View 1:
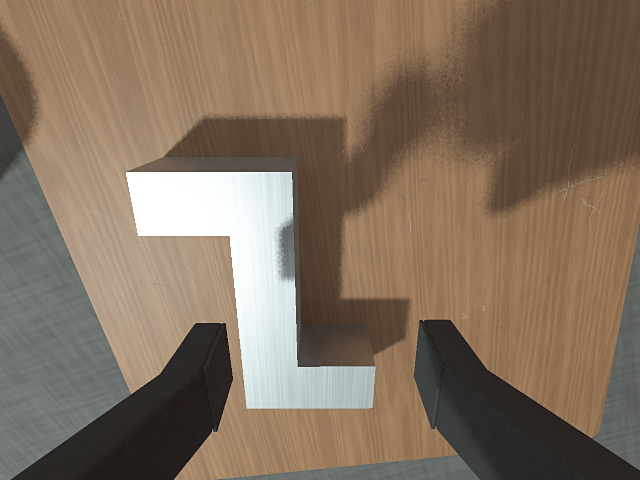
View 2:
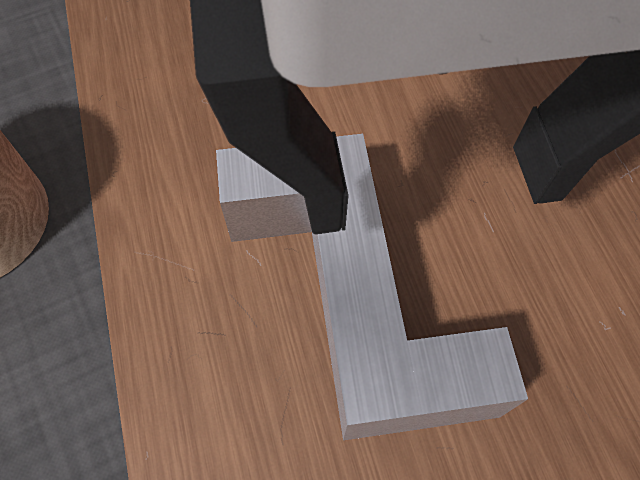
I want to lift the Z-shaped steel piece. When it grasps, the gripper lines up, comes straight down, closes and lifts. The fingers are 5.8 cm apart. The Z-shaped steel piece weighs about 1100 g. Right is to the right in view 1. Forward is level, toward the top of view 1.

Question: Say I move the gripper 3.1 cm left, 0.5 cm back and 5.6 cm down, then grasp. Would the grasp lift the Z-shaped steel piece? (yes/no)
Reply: yes

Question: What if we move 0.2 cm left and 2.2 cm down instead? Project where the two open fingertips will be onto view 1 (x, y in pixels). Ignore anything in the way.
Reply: (237, 312) and (394, 309)

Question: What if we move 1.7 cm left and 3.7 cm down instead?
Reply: (207, 291) and (350, 289)
